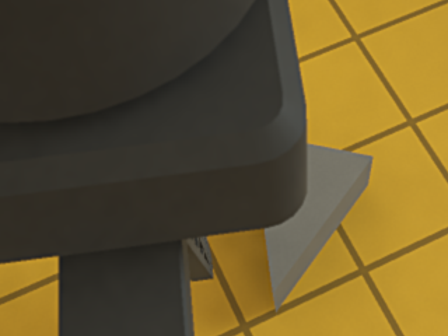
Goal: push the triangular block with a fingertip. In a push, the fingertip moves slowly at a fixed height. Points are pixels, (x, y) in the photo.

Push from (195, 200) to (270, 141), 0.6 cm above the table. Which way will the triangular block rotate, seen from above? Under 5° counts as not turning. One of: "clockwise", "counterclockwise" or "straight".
clockwise
